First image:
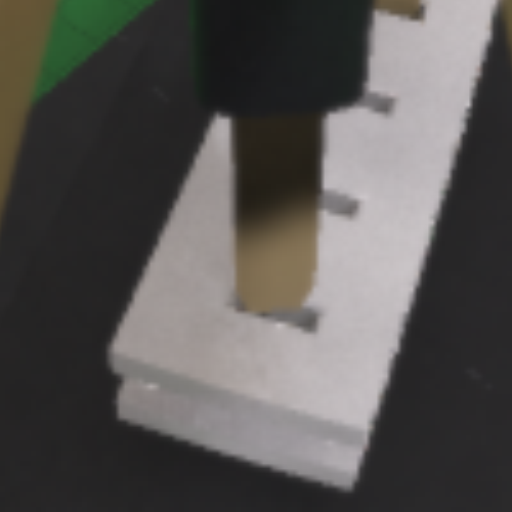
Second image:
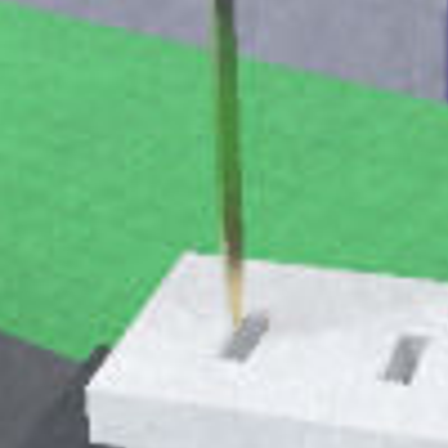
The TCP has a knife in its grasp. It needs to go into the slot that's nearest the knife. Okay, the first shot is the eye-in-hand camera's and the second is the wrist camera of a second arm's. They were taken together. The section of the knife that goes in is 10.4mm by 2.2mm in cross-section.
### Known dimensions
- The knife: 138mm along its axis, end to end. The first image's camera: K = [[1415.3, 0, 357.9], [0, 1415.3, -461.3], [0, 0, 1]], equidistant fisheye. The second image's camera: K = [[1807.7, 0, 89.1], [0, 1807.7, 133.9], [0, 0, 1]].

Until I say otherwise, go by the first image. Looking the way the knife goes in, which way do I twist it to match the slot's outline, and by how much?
Clockwise, 23.4°

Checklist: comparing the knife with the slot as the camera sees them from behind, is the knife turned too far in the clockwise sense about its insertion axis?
No

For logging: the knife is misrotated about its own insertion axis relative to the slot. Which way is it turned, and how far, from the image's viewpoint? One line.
counterclockwise 23.4 degrees

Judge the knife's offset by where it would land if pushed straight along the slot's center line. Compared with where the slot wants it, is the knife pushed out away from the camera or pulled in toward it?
Pulled in

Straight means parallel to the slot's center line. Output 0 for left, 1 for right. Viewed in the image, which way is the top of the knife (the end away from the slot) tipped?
0

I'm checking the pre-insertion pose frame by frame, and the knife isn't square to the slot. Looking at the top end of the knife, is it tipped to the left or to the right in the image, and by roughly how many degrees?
To the left, about 1.7°
